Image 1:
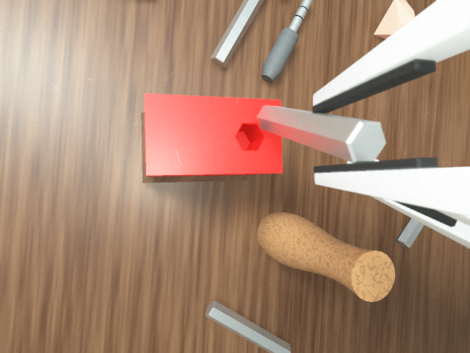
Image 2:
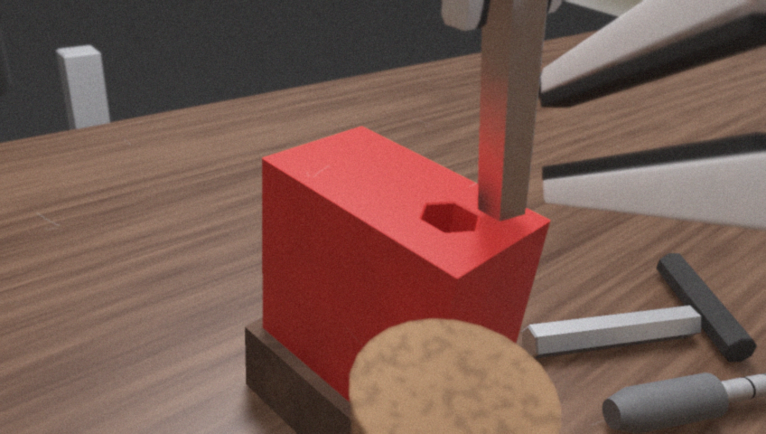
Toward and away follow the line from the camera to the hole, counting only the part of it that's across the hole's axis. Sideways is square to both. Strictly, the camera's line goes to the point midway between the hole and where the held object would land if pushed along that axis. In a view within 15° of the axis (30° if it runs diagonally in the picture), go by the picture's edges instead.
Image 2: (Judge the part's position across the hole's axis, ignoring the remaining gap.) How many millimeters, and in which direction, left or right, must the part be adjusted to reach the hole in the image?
9.9 mm, left
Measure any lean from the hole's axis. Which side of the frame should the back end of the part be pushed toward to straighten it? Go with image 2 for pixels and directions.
Right
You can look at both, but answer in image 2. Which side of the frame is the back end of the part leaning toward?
Left
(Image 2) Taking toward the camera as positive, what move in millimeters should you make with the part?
3.1 mm
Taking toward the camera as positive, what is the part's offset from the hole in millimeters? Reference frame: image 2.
-3.1 mm
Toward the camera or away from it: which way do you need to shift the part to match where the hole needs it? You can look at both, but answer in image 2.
Toward
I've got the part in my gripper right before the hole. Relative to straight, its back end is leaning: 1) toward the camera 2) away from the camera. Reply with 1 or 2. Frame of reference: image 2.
1
